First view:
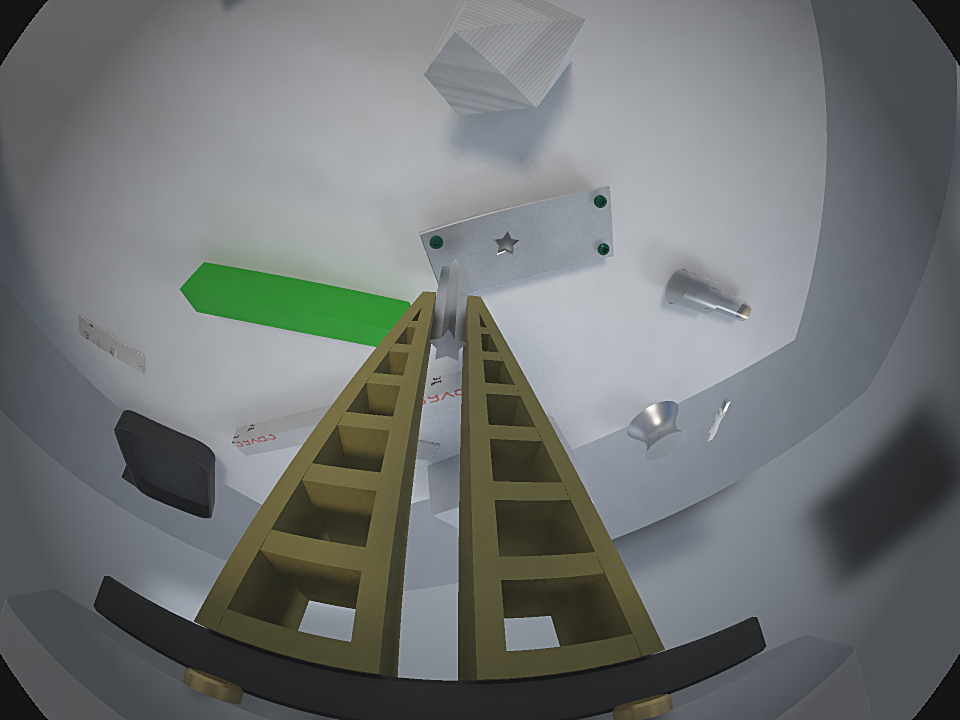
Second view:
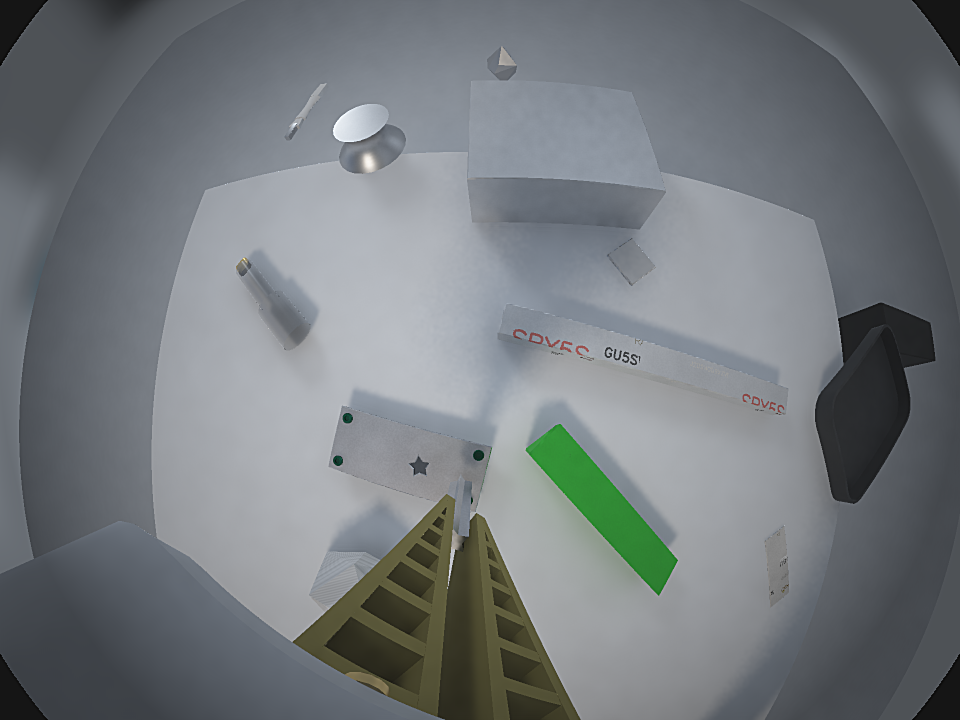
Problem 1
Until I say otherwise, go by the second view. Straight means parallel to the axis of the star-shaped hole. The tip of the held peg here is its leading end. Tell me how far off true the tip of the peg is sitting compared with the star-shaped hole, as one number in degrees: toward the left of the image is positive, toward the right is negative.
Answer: 2°

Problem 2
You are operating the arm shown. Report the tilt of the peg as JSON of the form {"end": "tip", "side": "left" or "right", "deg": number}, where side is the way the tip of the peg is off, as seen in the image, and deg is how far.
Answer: {"end": "tip", "side": "left", "deg": 2}

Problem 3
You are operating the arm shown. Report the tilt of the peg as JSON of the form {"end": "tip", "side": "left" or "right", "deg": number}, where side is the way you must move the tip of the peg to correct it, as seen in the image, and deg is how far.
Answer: {"end": "tip", "side": "right", "deg": 2}

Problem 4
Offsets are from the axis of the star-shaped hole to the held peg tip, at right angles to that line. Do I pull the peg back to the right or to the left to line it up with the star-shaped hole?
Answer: left

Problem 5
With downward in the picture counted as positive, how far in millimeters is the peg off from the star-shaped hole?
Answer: +6.3 mm

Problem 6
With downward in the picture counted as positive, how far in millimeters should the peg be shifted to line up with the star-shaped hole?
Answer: -6.3 mm

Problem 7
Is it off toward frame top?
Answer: No

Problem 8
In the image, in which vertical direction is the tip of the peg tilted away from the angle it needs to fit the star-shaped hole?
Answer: Up

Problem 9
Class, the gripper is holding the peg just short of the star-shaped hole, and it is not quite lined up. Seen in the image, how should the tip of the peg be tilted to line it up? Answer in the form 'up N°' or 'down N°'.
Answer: down 9°
